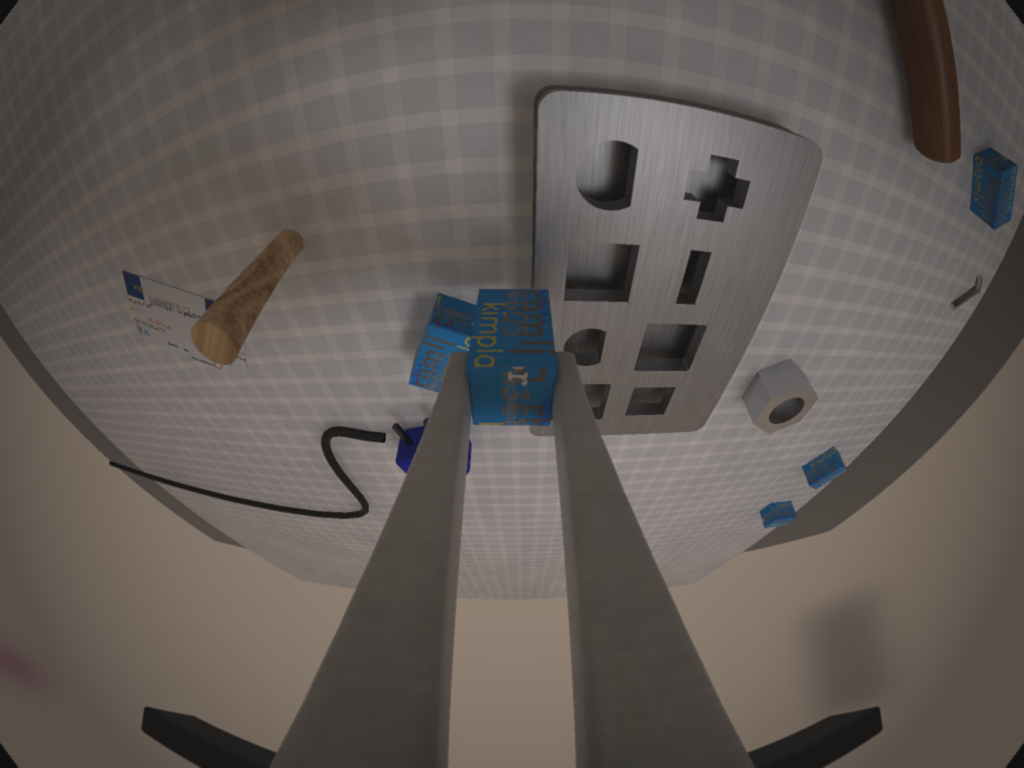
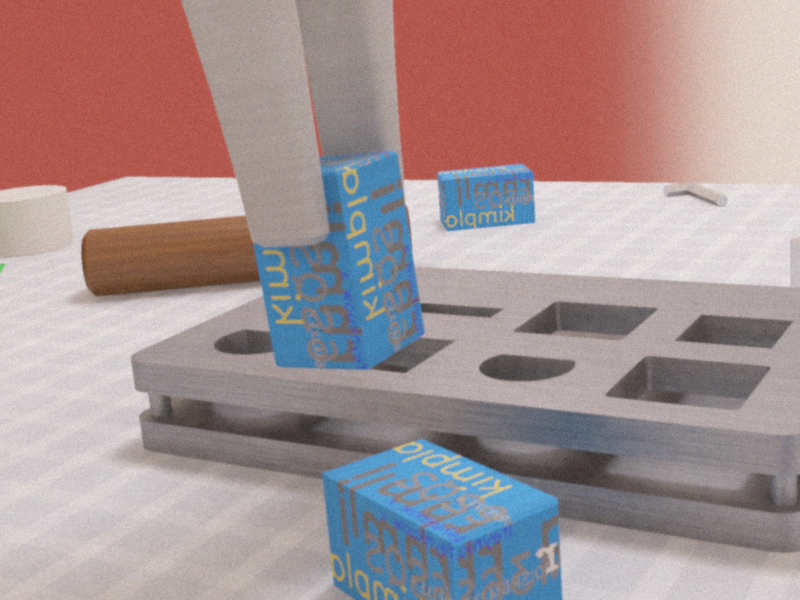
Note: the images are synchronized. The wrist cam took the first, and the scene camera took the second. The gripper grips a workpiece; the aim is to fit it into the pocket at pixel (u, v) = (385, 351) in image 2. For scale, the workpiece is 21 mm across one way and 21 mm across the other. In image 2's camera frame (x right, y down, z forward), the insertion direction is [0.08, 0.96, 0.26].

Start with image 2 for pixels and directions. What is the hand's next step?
Swing the workpiece's back end 4° right, pivoting on its tip. Move the workpiece 7 mm right and 30 mm farther from the camera. Then guide it straight in.

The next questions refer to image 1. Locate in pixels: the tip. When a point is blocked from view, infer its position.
(513, 316)

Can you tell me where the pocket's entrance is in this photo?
(600, 273)

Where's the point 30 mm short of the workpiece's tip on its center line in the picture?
(512, 381)

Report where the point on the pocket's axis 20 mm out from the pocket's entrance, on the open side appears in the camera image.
(612, 310)

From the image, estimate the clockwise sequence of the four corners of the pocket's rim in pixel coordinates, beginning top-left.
(568, 241), (640, 245), (628, 302), (563, 301)

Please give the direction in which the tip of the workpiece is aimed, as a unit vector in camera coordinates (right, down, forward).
[0.02, -0.70, 0.72]

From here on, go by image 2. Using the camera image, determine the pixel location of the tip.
(351, 351)

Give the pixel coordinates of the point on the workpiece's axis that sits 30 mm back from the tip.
(326, 199)

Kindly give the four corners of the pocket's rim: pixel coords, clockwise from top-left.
(312, 363), (367, 332), (455, 340), (405, 373)

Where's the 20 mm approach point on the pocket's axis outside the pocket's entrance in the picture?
(377, 263)

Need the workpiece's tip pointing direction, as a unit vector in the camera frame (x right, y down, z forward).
[0.15, 0.96, 0.24]

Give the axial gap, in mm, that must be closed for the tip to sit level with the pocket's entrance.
10 mm

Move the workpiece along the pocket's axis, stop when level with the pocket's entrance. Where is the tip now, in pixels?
(356, 400)

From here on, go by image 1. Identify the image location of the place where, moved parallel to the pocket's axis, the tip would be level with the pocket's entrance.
(513, 298)

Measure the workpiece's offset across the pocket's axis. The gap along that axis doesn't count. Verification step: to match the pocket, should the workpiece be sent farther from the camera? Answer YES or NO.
NO

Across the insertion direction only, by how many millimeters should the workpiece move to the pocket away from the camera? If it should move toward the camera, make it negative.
-5 mm

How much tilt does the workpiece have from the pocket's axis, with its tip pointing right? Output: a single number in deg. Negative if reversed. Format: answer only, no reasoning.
0
